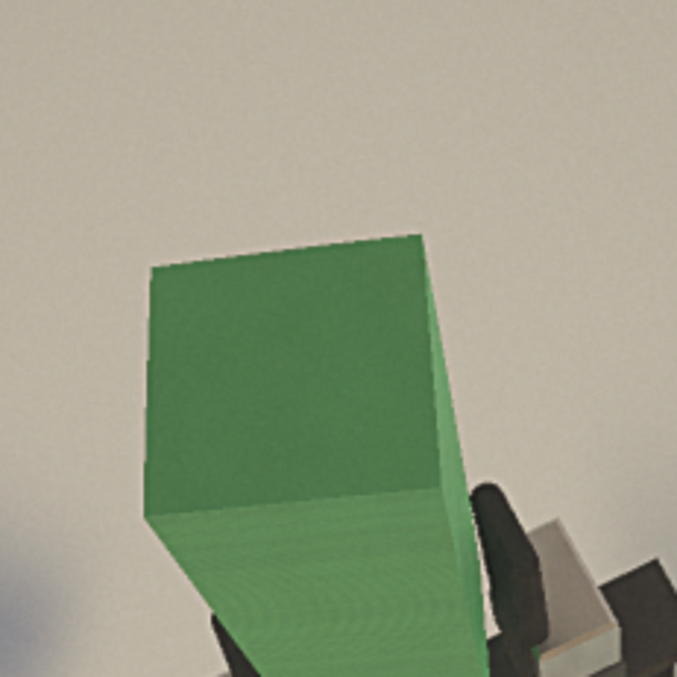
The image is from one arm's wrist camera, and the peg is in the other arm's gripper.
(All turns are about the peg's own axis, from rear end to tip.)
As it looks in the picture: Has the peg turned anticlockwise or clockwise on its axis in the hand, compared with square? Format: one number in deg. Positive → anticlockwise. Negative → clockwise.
-21.0
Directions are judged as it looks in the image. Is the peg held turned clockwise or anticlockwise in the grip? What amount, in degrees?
21.0° clockwise
